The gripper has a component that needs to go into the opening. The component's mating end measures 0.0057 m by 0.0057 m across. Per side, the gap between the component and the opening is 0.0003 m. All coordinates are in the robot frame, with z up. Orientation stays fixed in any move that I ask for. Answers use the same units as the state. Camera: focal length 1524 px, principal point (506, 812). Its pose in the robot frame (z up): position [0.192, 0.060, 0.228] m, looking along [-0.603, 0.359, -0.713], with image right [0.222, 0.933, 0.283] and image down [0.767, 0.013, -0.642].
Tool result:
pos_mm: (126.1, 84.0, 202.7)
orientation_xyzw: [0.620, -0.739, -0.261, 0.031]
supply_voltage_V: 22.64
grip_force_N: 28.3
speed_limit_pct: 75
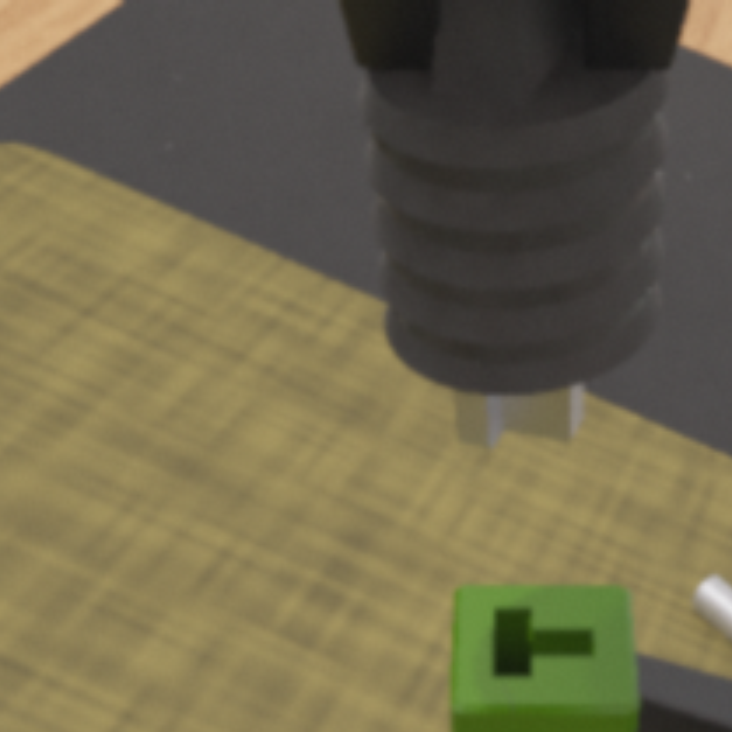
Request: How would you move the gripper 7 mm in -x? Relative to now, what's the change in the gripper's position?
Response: (-7.0, 0.0, 0.0)
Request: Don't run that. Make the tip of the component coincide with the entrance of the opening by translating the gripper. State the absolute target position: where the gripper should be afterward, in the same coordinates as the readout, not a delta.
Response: (127.1, 89.5, 187.9)
